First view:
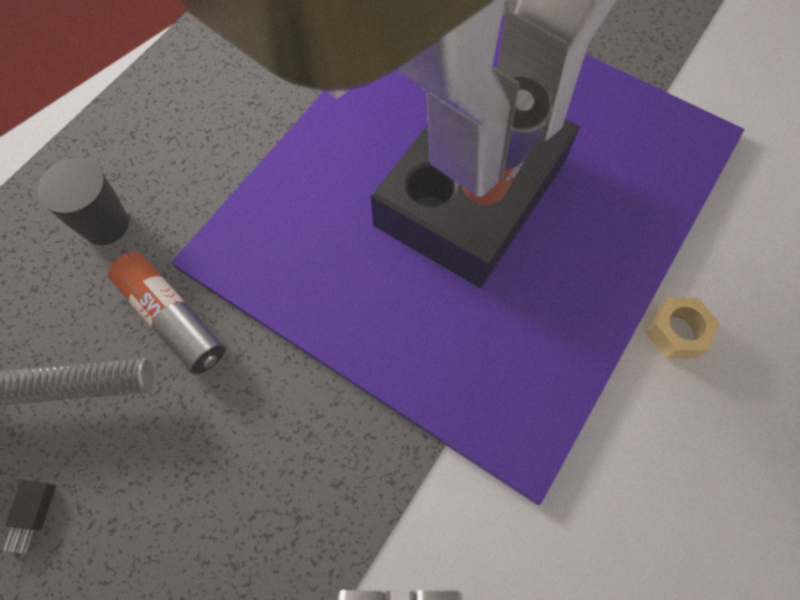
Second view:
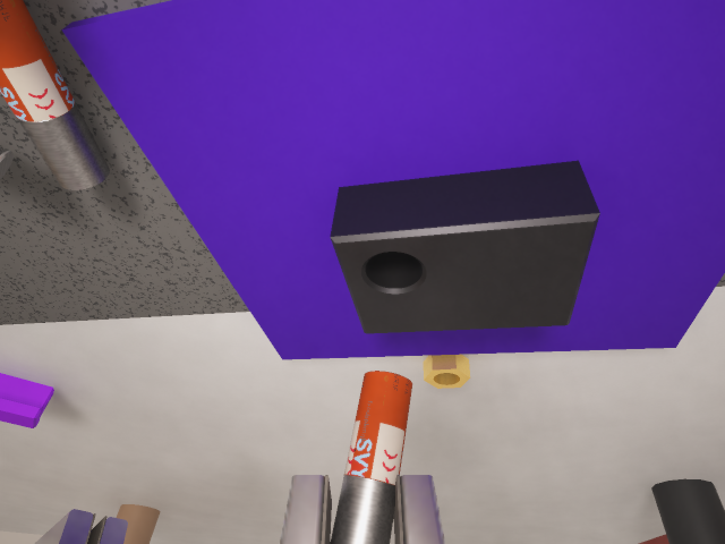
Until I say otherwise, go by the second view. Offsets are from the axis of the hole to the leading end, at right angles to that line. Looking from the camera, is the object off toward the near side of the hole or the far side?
Far side
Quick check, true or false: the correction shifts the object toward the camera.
True
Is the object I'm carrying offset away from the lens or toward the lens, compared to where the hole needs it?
It's offset away from the lens.
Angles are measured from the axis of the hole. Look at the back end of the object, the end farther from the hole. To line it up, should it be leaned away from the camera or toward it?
Toward it
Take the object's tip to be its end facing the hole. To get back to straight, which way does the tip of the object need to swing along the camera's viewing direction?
Away from the camera
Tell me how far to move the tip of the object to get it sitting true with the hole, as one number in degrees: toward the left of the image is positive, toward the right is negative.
7.2°
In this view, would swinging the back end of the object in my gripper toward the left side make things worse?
Yes
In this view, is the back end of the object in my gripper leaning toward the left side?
Yes
